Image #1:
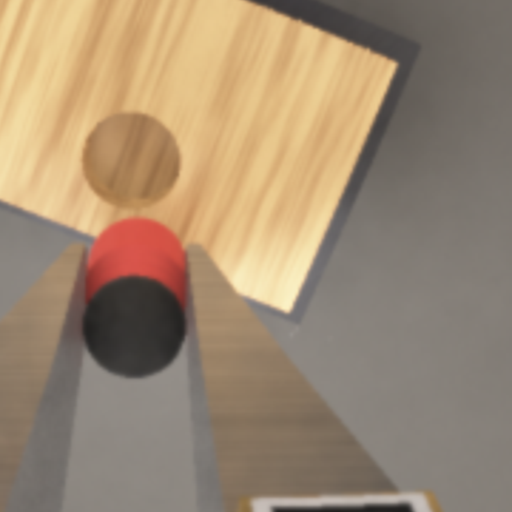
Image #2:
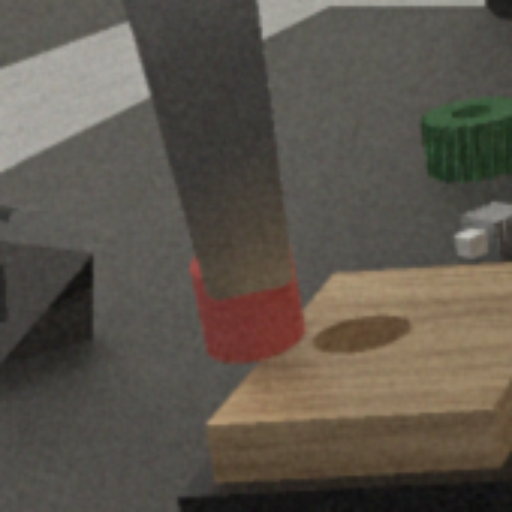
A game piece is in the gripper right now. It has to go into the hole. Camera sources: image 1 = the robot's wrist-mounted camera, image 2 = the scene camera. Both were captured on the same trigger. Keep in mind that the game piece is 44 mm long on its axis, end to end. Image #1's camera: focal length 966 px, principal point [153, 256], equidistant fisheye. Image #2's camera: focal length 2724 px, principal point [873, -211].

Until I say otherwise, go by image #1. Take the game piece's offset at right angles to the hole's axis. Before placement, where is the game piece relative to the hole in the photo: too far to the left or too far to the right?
It's too far to the right.
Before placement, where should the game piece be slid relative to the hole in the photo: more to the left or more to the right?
It should be slid more to the left.
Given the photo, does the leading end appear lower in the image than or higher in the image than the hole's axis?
Lower
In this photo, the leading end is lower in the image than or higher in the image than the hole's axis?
Lower
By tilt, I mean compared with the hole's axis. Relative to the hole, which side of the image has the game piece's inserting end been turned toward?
Left
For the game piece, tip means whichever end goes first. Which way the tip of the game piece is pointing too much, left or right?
It points too much to the left.
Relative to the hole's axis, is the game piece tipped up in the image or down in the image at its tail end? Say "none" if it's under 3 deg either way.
none
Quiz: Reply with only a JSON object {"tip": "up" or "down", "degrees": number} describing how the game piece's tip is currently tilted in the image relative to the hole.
{"tip": "up", "degrees": 1.9}
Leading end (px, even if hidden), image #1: [137, 263]
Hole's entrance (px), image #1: [130, 161]
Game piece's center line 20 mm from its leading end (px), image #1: [135, 296]
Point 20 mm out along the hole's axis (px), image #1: [119, 180]
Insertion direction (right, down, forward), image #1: [0.09, -0.28, 0.96]
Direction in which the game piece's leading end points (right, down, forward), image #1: [0.00, -0.31, 0.95]
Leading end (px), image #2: [256, 340]
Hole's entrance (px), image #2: [361, 334]
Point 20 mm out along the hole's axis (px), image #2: [348, 244]
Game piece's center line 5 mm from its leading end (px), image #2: [252, 319]
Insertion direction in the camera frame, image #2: [0.11, 0.98, 0.18]
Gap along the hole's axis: 3.4 mm
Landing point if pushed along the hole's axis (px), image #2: [259, 356]
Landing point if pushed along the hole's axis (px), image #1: [139, 259]
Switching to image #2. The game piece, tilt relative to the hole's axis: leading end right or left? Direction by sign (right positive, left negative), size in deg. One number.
2.0
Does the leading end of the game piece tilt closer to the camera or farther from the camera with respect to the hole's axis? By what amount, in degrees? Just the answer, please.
5.0 deg farther
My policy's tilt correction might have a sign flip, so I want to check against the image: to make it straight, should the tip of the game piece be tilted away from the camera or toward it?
The tip should be tilted toward the camera.
